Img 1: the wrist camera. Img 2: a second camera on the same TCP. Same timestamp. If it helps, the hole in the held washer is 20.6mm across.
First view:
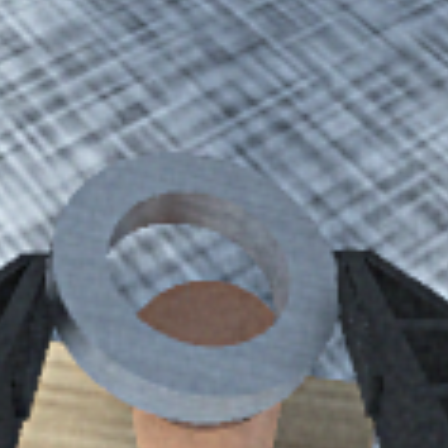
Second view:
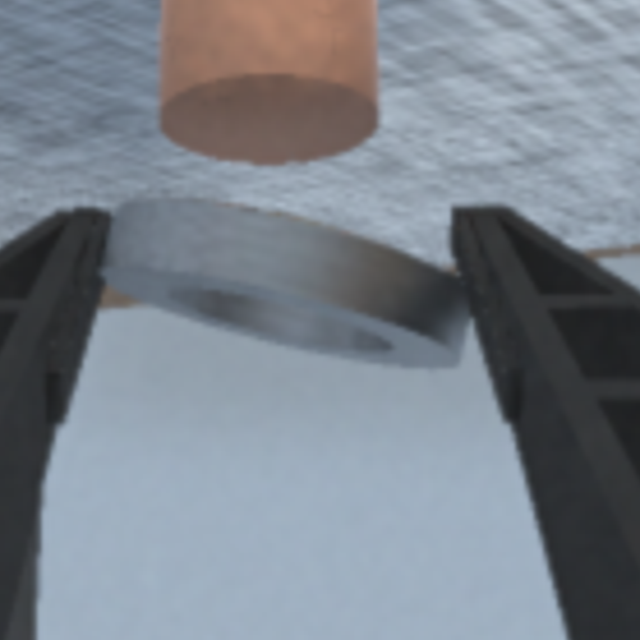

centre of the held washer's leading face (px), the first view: (187, 296)
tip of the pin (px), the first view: (206, 353)
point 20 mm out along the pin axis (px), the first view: (206, 277)
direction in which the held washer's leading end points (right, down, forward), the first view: [-0.23, 0.58, 0.78]
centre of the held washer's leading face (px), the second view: (294, 255)
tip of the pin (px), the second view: (269, 122)
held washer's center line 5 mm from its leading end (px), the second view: (280, 309)
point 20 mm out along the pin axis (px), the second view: (270, 338)
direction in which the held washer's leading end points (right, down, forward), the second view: [0.24, -0.95, 0.21]
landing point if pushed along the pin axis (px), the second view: (292, 130)
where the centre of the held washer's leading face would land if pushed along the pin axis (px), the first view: (188, 339)

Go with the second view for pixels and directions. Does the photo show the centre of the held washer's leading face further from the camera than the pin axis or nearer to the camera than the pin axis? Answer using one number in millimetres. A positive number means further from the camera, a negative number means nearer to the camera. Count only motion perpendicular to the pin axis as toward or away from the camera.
+2

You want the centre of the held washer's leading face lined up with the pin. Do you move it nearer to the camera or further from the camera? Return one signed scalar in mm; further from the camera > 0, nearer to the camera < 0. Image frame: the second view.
-2

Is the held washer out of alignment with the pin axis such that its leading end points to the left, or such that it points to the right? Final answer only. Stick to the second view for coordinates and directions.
right

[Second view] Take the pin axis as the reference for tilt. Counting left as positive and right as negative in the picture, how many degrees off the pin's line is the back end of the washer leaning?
14°

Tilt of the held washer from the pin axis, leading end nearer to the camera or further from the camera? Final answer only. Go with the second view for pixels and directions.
nearer

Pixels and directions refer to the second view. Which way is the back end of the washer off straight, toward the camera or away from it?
Away from the camera, by 8°.

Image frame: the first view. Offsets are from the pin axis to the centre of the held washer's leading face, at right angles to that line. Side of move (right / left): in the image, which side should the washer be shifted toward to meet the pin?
Right

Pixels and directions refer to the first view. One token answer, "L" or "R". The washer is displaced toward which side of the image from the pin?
L
